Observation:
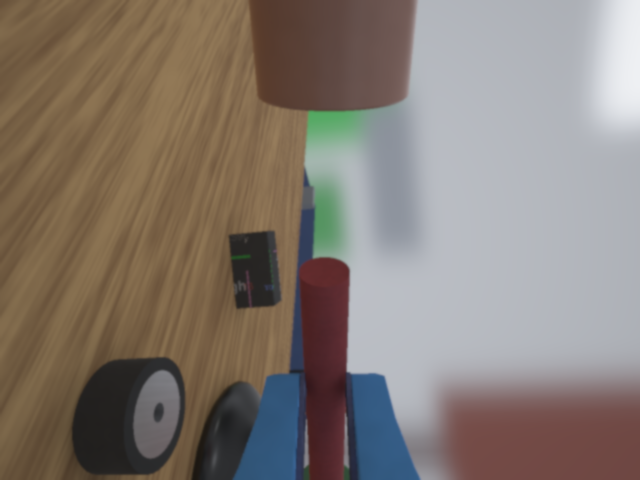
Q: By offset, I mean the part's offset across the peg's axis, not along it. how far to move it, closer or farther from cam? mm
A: closer, 4.0 mm
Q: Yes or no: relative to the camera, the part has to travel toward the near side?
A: Yes
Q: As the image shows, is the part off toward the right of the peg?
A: Yes
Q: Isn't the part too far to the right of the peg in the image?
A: Yes
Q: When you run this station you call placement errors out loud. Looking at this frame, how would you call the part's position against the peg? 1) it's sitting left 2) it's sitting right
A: 2
